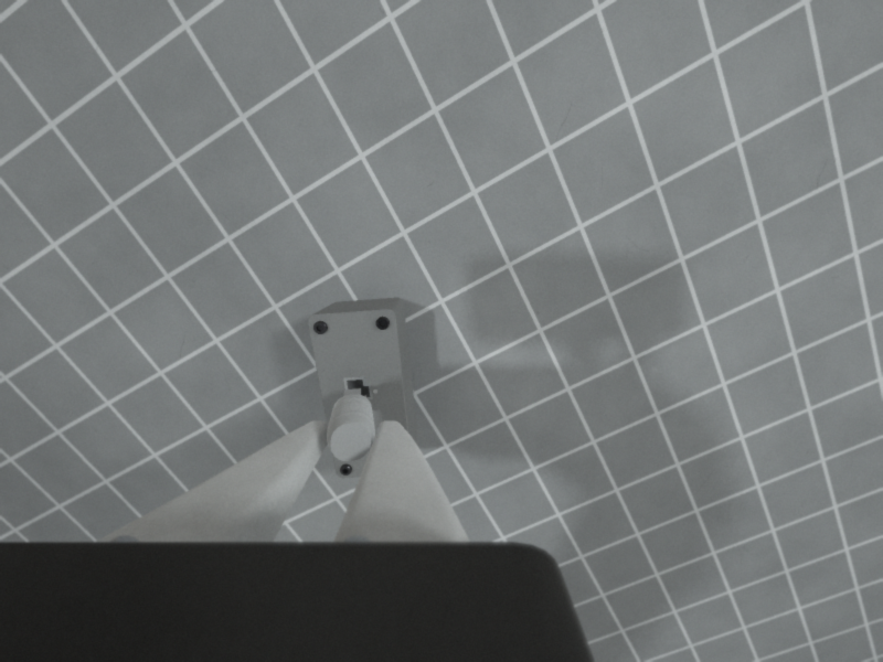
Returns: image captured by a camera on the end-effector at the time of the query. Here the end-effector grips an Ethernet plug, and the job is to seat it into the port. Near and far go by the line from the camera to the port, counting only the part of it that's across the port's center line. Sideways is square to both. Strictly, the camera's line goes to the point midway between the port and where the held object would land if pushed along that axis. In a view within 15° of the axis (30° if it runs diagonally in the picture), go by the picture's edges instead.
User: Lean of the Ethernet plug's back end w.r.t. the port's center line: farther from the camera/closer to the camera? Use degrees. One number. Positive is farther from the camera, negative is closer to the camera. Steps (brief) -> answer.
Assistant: Tip at [353, 402]
30 mm back along its center line: [351, 426]
If it were straight, that would be at [329, 445]
The difference has a component of 23.9 px closer to the camera
At about 2.61 px/mm, that's 23.9 / 2.61 = 9.2 mm
Its back end leans asin(9.2 / 30) = 18° that way, so its tip points farther from the camera
Answer: -18

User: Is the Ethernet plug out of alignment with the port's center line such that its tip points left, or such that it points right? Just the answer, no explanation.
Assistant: Left

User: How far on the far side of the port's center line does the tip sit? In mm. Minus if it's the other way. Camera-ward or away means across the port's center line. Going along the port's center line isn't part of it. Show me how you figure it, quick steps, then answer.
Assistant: Tip at [353, 402], port at [356, 392]
Gap along the axis ≈ 6.1 mm
Pushed straight in, it lands at [357, 395]
Its miss has a component of 2.9 px farther from the camera
Scale that way ≈ 2.04 px/mm
Offset = 2.9 / 2.04 = 1.4 mm
Answer: +1.4
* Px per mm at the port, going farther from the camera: 2.0
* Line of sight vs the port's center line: 30°
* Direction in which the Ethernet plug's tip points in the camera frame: [-0.25, -0.05, 0.97]
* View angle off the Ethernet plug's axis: 15°
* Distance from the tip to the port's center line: 1.7 mm
